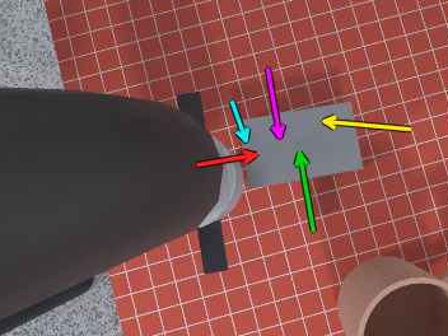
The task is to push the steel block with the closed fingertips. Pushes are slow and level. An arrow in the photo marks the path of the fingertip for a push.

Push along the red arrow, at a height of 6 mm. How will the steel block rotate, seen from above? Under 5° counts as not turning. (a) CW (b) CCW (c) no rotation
c
